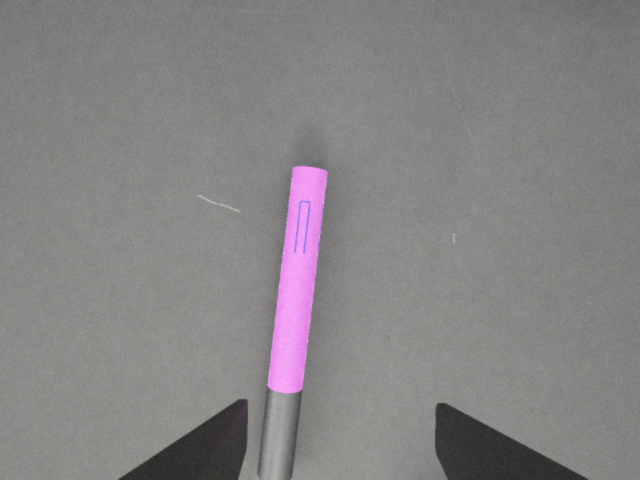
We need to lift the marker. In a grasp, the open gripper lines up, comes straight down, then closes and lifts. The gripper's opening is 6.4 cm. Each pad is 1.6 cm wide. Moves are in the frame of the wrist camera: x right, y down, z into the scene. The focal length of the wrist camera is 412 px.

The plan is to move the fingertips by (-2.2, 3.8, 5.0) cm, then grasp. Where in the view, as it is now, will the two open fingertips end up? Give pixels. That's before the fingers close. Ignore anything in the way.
(219, 456) and (357, 459)

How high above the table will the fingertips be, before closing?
0.6 cm

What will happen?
It's held firmly, and lifts cleanly.

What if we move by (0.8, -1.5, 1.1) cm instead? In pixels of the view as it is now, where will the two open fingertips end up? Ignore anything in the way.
(275, 368) and (449, 371)

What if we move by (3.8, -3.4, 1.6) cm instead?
(355, 313) and (523, 317)

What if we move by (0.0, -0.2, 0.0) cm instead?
(247, 418) and (435, 422)

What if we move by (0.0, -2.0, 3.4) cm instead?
(261, 339) and (412, 342)

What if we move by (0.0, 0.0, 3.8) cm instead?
(263, 384) and (410, 387)

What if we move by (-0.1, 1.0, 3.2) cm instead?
(258, 411) and (410, 414)

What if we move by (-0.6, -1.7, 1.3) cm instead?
(238, 361) and (410, 365)
